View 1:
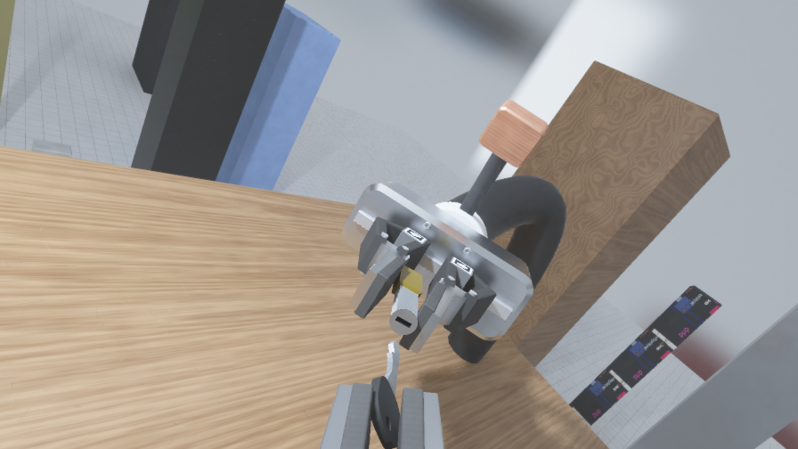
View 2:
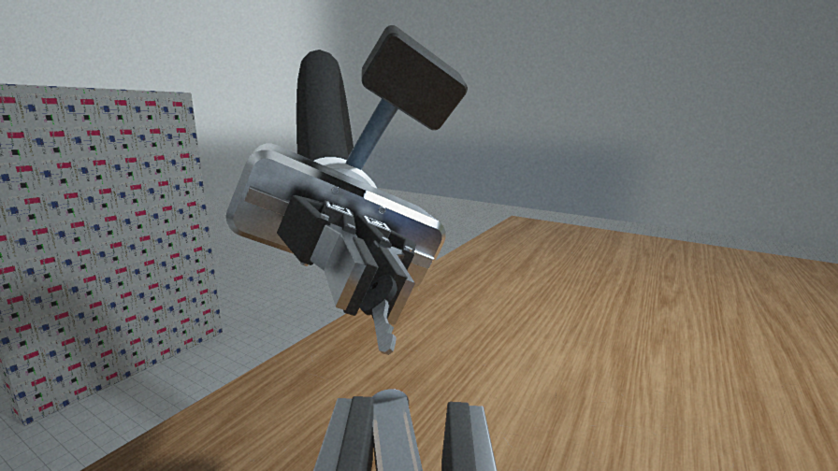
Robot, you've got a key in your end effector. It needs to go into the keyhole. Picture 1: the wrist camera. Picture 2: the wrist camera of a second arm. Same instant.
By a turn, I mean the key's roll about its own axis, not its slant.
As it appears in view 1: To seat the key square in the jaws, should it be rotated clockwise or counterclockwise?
clockwise
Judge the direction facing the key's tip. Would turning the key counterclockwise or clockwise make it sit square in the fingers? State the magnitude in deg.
counterclockwise, 25 degrees
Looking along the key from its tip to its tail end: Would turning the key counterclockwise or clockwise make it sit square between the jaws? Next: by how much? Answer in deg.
counterclockwise, 25 degrees
